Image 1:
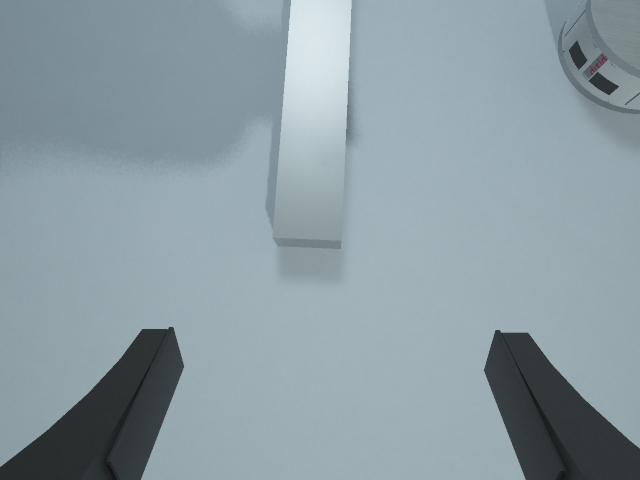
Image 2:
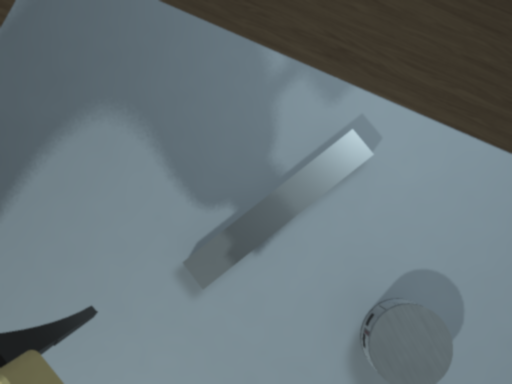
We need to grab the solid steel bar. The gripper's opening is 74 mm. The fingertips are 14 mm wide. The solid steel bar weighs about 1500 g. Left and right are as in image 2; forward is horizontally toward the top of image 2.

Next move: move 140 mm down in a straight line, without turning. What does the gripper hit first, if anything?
The table
